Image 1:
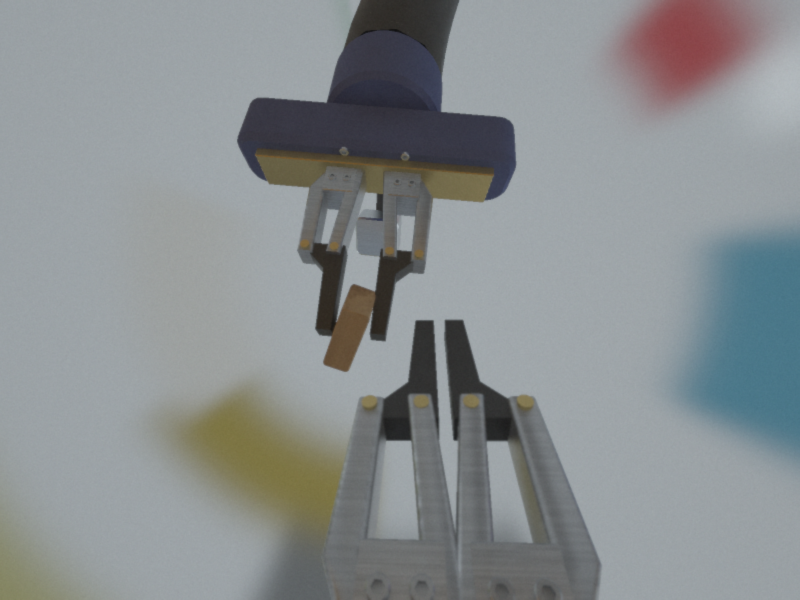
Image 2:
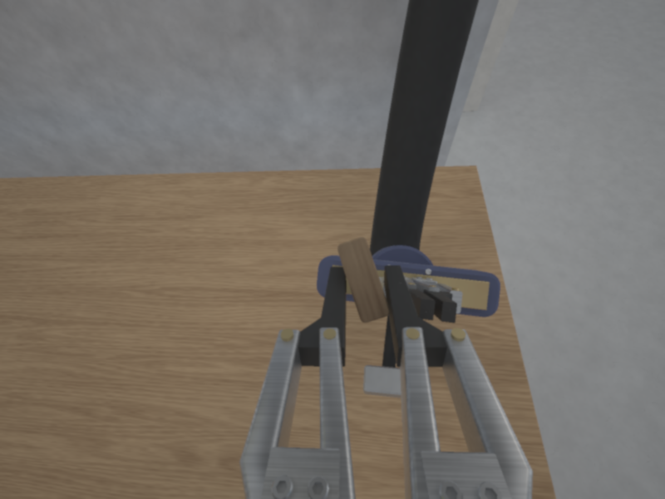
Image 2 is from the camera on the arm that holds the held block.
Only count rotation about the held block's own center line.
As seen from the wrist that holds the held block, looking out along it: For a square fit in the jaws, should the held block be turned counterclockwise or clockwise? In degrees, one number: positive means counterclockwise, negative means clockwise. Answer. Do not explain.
-17
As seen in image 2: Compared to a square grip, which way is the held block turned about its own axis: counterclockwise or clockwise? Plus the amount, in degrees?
17° counterclockwise
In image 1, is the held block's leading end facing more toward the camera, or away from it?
Toward
